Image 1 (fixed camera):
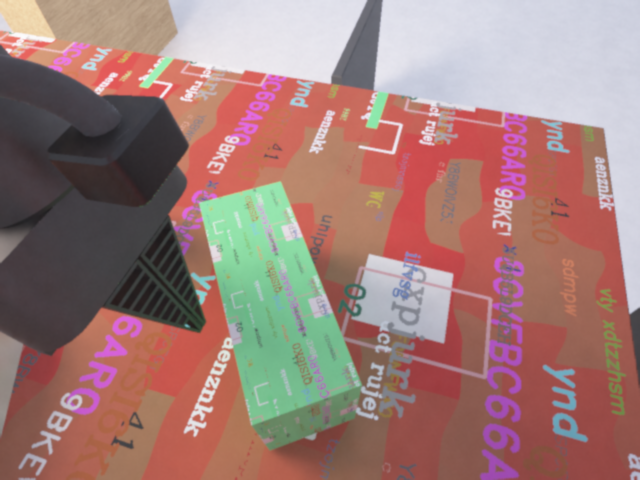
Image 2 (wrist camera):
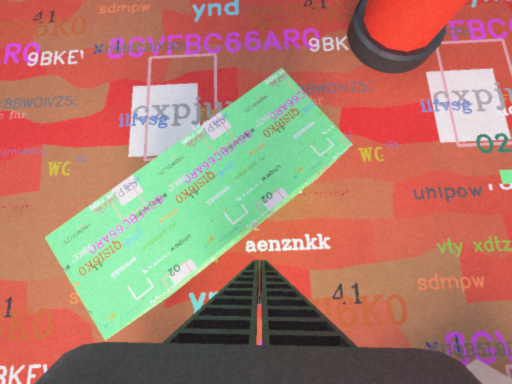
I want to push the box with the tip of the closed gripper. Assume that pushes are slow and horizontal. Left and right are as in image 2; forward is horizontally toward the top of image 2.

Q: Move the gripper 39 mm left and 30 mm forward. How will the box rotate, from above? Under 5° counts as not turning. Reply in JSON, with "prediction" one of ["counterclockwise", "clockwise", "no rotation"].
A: {"prediction": "clockwise"}

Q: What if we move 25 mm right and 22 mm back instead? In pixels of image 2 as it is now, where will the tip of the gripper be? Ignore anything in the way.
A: (297, 299)

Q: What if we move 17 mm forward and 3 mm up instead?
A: (259, 239)
